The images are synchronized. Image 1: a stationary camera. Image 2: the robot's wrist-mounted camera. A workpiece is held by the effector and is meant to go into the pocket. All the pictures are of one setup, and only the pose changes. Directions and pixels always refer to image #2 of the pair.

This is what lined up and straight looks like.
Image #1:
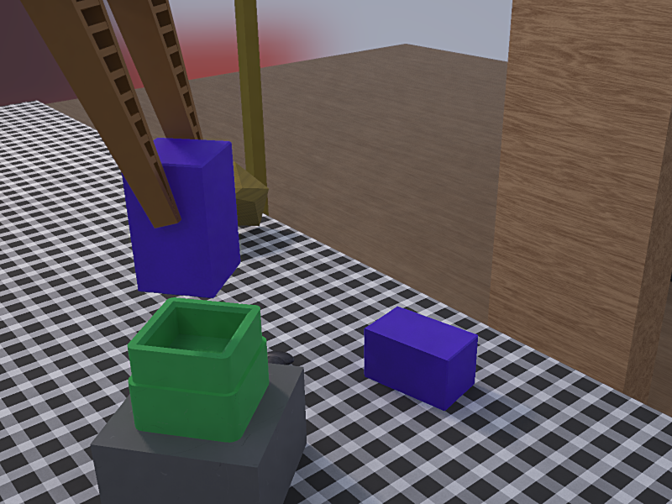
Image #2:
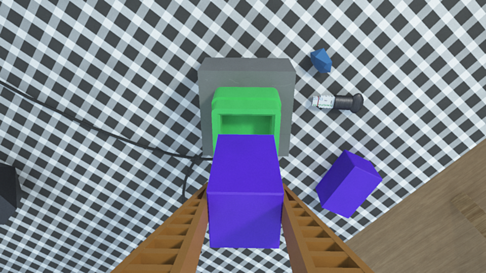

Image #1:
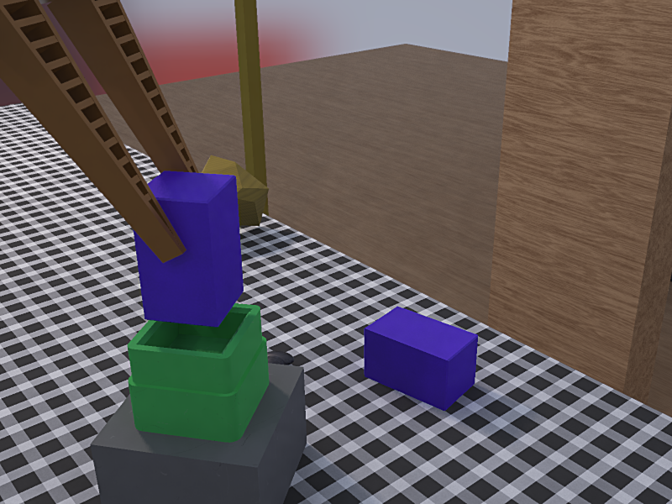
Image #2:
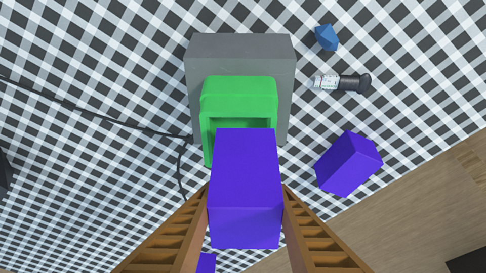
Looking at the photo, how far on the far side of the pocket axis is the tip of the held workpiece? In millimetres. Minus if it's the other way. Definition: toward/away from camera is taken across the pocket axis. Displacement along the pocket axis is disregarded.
-1.4
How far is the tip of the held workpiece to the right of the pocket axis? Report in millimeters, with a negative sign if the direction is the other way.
4.5
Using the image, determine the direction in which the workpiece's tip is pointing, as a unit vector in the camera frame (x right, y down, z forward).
[0.01, -0.63, 0.77]

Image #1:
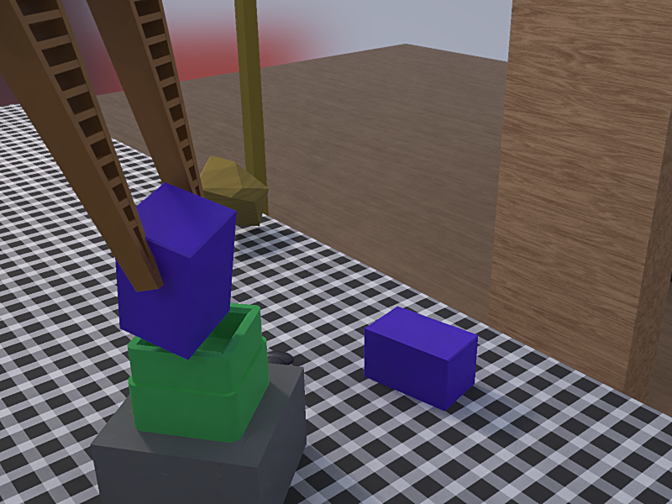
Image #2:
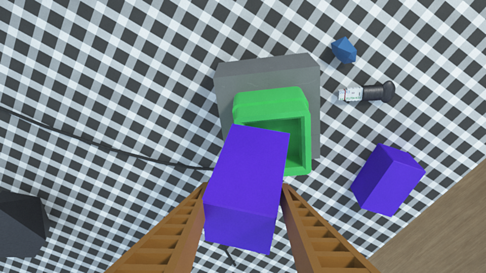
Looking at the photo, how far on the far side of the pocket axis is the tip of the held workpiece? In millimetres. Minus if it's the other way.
-4.9
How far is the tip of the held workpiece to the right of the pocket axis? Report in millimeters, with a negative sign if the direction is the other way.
-10.1
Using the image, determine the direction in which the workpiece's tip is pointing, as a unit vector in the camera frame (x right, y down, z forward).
[0.22, -0.64, 0.74]

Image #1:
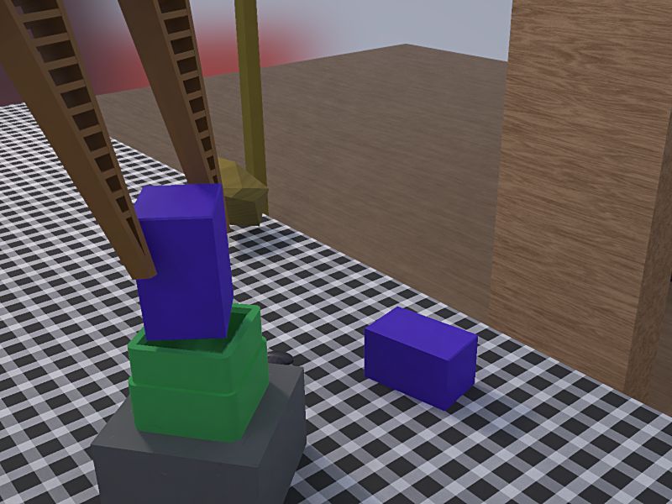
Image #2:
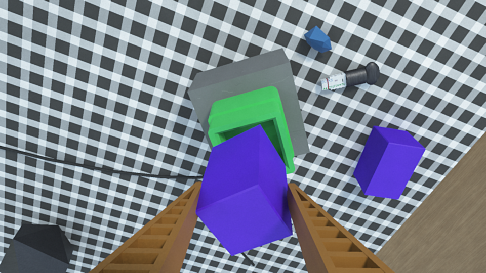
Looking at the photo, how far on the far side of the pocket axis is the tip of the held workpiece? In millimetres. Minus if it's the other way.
0.0
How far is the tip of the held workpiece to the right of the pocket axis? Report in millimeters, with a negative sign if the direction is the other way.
-2.5
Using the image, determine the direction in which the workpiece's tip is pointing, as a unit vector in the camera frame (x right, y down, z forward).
[0.07, -0.49, 0.87]

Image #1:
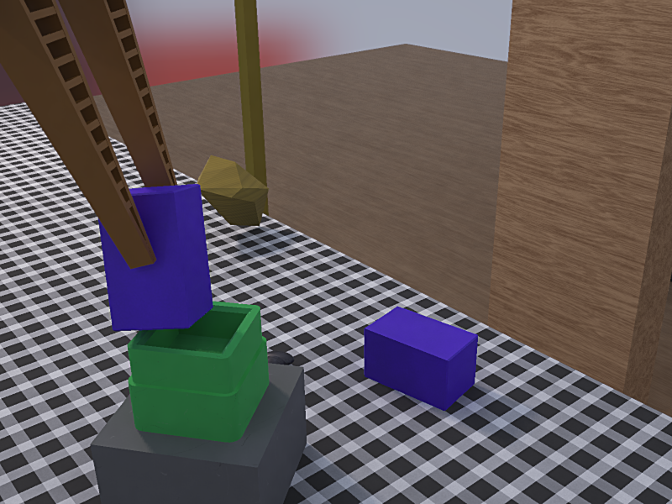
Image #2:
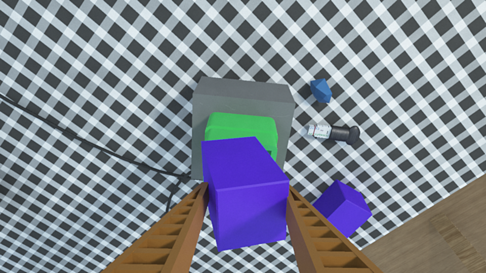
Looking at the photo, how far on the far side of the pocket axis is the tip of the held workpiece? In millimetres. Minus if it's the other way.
-11.9
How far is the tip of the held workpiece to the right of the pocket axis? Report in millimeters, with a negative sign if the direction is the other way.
-6.8
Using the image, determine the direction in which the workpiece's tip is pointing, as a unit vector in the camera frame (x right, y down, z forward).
[-0.24, -0.35, 0.90]
